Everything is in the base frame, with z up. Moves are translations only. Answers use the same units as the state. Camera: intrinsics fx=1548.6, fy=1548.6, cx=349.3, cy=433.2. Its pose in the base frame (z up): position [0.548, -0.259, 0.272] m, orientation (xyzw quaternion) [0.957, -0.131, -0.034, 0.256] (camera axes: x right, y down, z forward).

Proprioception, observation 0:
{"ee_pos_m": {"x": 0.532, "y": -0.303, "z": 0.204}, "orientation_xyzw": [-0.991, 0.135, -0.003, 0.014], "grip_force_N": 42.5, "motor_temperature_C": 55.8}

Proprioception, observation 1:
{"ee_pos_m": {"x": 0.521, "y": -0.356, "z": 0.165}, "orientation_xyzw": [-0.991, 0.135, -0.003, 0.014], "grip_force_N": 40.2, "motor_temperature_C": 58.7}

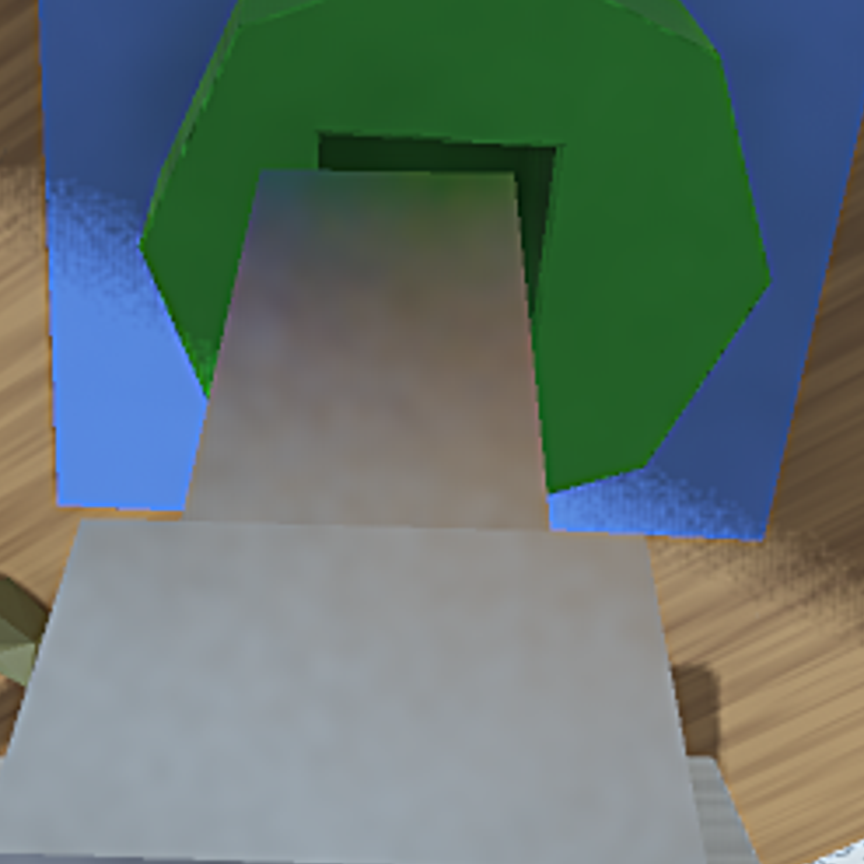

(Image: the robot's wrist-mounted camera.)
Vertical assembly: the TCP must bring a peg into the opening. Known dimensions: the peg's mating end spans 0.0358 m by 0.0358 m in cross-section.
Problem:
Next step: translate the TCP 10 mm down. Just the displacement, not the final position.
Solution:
{"x": 0.000, "y": 0.000, "z": -0.010}
